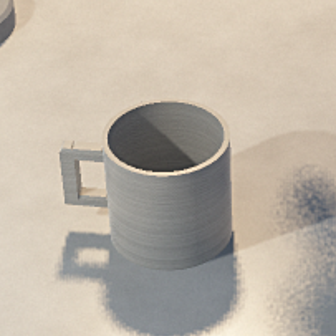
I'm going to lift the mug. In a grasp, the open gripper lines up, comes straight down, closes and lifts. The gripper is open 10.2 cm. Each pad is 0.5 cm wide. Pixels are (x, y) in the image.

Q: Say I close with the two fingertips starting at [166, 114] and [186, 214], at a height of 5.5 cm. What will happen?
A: It's held firmly, and lifts cleanly.
